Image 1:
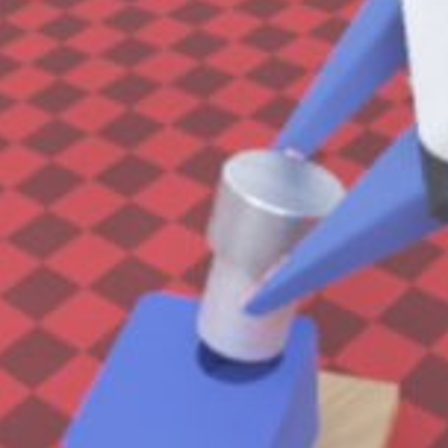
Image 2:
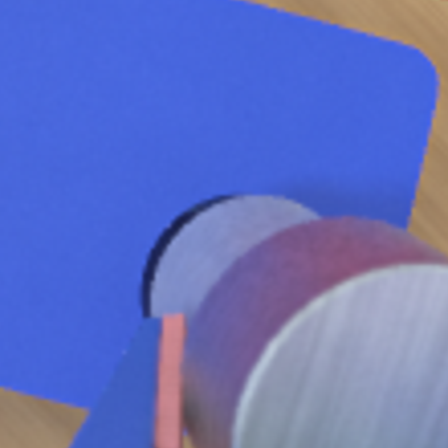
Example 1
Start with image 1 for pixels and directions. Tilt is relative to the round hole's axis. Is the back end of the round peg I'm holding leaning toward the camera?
No.
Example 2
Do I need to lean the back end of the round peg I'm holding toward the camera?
Yes.
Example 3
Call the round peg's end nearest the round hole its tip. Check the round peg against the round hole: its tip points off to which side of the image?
Left
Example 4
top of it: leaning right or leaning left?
right
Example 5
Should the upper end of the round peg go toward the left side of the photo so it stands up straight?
Yes
